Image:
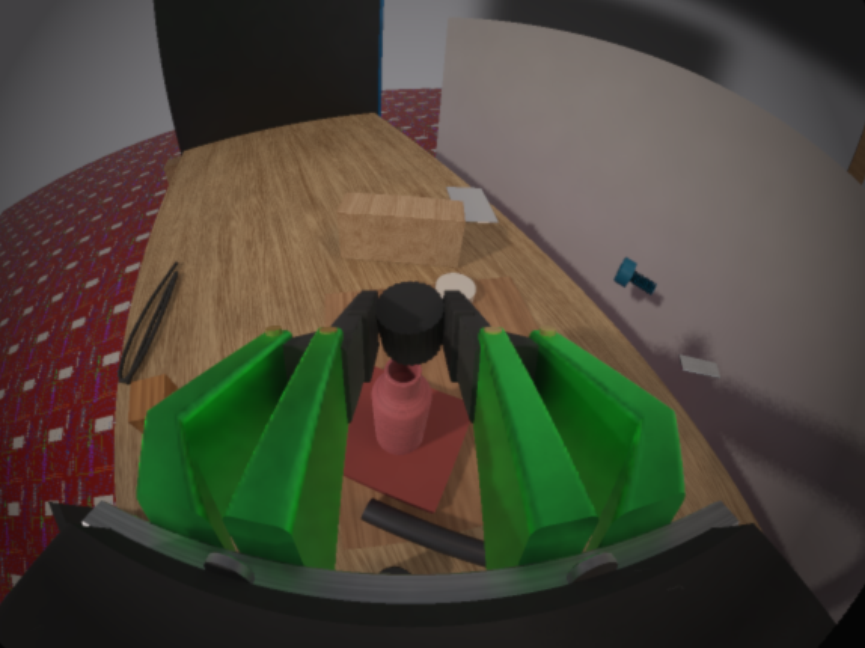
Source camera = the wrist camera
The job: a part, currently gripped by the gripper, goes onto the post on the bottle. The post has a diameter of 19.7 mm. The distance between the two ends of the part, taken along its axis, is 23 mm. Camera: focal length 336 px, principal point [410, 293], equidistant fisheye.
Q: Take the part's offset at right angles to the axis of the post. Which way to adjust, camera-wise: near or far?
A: Far.
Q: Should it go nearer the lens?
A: No
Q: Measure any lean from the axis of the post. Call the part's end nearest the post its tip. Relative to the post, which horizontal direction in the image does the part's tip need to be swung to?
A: Left
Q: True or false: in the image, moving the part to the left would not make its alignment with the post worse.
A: True
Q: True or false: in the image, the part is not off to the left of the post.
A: True
